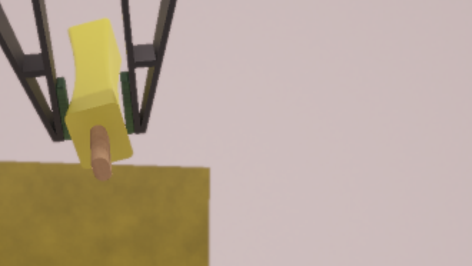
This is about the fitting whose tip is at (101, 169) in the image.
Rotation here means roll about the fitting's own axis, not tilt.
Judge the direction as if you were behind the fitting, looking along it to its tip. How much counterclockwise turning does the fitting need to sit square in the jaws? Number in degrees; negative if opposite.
9.9
